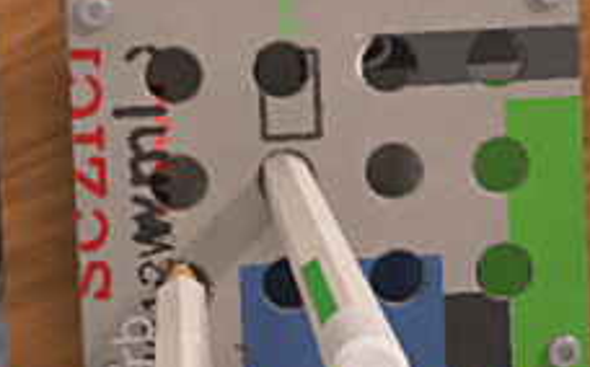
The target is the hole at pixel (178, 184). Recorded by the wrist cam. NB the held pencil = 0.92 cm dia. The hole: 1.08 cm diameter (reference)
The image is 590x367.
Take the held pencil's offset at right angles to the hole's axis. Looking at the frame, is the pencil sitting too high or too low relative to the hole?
Too low
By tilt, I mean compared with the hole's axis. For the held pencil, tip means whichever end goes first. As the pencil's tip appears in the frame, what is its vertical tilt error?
Tip tilted up
